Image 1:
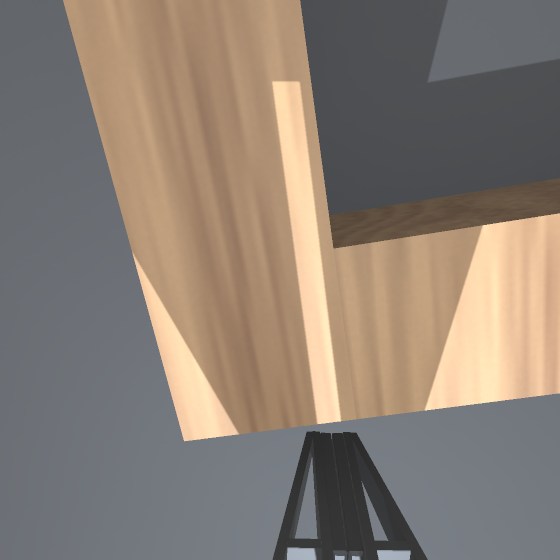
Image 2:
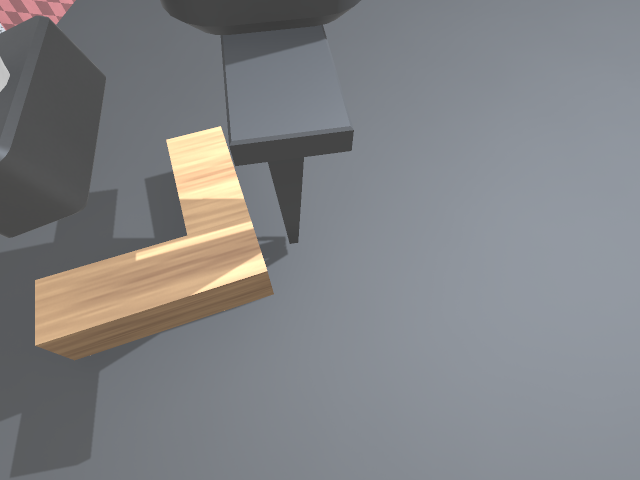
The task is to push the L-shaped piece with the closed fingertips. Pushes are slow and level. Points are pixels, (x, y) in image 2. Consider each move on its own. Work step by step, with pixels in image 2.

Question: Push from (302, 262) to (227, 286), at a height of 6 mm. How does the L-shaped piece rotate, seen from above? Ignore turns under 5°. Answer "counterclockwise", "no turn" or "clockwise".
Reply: Center of mass: (184, 246)
Looking along the push, its line passes 24 mm left of the center of mass.
Pushing on the left turns it clockwise.
Answer: clockwise

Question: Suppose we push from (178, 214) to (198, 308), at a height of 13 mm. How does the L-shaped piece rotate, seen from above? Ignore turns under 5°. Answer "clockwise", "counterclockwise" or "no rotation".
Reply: Center of mass: (184, 246)
The line of the push goes through the center of mass.
That leaves almost no lever to turn it.
Answer: no rotation

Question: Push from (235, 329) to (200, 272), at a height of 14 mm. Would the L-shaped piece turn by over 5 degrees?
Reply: Center of mass: (184, 246)
The line of the push goes through the center of mass.
That leaves almost no lever to turn it.
Answer: No

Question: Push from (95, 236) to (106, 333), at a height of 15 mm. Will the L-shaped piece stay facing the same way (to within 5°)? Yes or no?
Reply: Center of mass: (184, 246)
Looking along the push, its line passes 40 mm right of the center of mass.
Pushing on the right turns it counterclockwise.
Answer: No

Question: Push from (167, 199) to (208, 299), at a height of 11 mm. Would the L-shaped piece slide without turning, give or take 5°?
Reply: Center of mass: (184, 246)
Looking along the push, its line passes 1 mm left of the center of mass.
That leaves almost no lever to turn it.
Answer: Yes.
